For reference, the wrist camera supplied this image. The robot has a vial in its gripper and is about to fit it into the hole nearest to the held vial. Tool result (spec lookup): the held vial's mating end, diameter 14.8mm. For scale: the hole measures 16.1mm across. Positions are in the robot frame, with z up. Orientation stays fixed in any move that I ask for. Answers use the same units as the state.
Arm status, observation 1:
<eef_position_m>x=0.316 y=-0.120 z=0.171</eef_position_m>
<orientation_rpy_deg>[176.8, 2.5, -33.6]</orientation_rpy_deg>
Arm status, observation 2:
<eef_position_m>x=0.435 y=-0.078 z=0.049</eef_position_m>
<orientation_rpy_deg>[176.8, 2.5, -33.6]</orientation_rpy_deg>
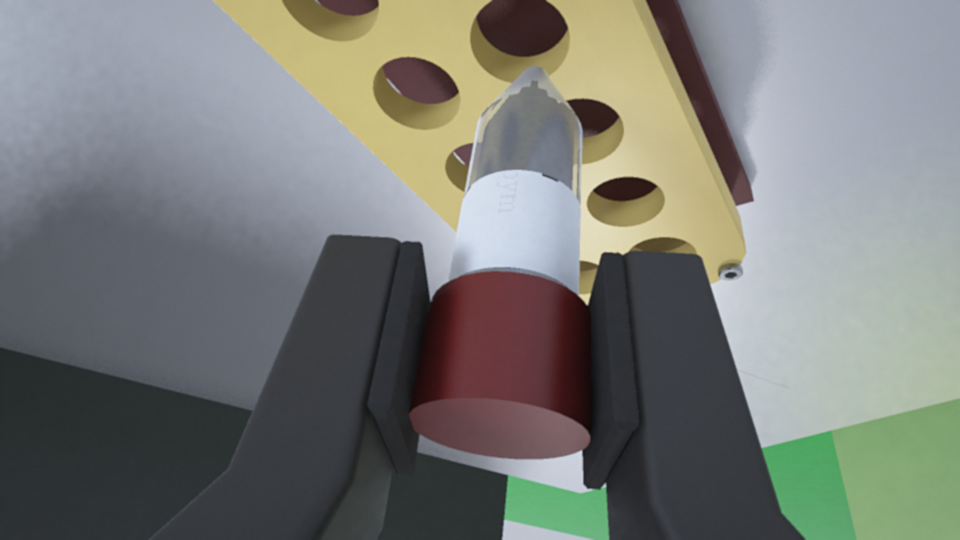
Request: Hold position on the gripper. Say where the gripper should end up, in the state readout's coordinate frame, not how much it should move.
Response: x=0.435 y=-0.078 z=0.049

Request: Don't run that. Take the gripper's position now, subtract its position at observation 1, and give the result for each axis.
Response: x=0.119 y=0.042 z=-0.122

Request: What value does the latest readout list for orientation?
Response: [176.8, 2.5, -33.6]
